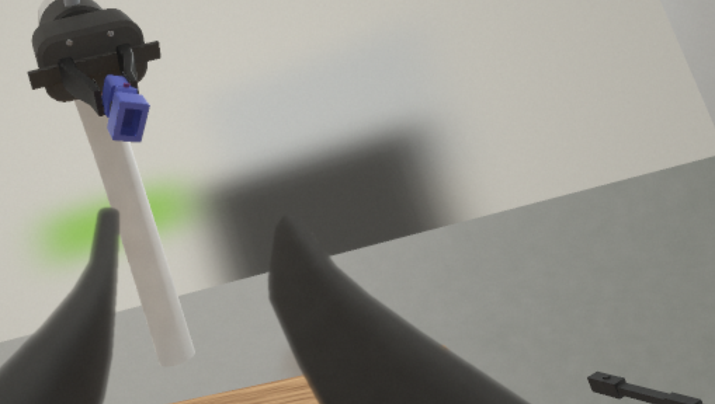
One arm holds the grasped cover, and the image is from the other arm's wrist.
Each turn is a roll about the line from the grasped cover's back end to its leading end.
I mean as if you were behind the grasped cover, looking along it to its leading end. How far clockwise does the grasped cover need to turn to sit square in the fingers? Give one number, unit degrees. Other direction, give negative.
22
